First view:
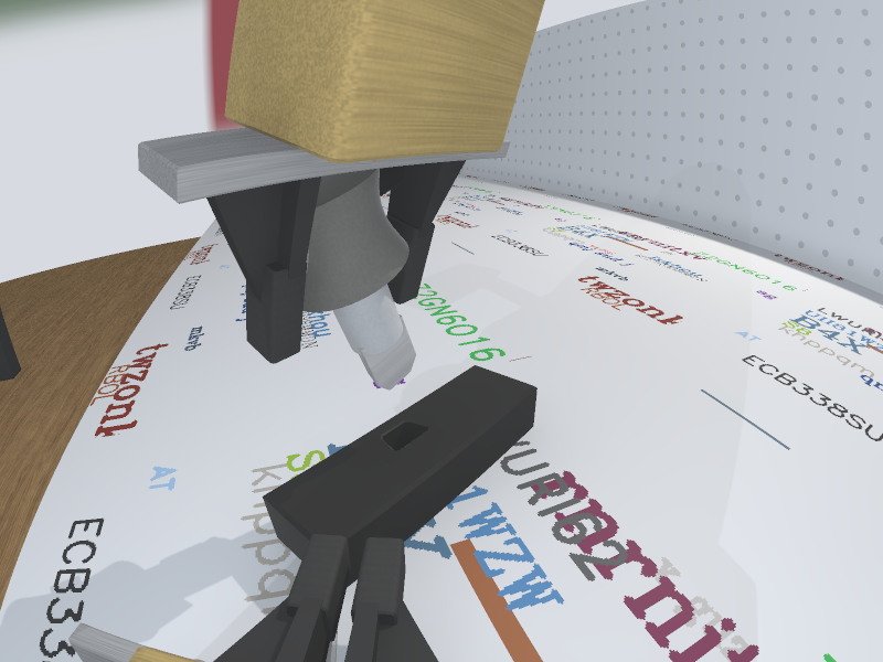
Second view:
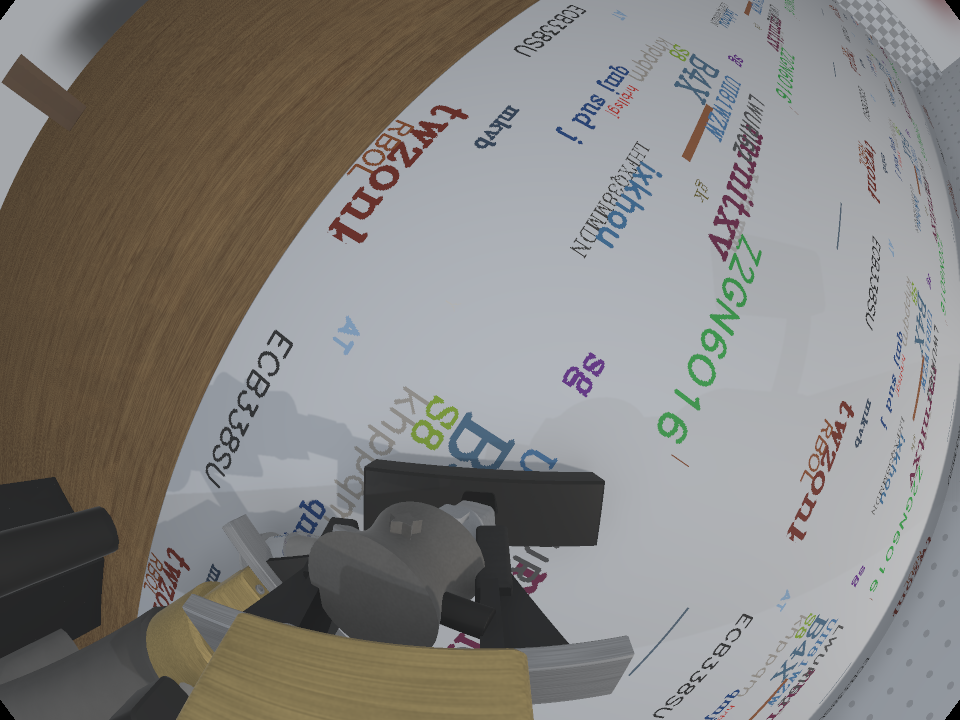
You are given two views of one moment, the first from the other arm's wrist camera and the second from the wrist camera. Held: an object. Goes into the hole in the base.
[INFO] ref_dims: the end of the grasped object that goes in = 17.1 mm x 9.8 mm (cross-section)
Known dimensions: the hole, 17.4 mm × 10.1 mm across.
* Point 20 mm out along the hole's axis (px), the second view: (477, 517)
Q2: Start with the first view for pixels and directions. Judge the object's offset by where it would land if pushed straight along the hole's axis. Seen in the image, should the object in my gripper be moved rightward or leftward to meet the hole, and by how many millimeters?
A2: Rightward, 1 mm
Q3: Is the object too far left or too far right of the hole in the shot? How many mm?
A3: Left, 1 mm
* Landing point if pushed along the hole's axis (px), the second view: (481, 496)
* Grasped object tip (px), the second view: (481, 511)
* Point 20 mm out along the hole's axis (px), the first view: (399, 385)
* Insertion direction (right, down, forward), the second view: [0.00, 0.09, 1.00]
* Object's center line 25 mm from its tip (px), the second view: (454, 533)
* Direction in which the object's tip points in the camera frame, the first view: [0.23, 0.72, 0.65]
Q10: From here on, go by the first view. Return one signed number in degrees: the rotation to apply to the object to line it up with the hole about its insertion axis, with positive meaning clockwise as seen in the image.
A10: -6
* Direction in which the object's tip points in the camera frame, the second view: [0.36, 0.07, 0.93]
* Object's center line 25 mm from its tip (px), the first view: (371, 322)
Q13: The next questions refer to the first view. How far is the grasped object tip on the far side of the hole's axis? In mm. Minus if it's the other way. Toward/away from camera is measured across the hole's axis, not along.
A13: 3
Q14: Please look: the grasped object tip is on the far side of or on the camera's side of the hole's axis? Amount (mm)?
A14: 3 mm to the far side
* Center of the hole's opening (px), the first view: (403, 433)
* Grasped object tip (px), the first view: (395, 377)
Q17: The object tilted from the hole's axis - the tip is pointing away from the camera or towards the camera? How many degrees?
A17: 16° away
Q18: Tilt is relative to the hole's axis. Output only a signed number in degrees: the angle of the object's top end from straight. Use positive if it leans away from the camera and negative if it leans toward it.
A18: -16
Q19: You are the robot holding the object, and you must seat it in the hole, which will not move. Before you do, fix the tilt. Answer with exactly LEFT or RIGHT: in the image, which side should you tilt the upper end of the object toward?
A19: RIGHT
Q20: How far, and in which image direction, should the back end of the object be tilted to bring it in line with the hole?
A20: 14° to the right
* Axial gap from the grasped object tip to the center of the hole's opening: 21 mm
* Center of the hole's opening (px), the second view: (478, 503)
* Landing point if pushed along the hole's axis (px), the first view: (399, 428)
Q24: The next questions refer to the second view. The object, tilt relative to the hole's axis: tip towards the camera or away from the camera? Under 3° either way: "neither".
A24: neither
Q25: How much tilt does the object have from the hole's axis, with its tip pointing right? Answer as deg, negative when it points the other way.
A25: 21
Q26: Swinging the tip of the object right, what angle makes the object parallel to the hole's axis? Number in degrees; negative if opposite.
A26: -21
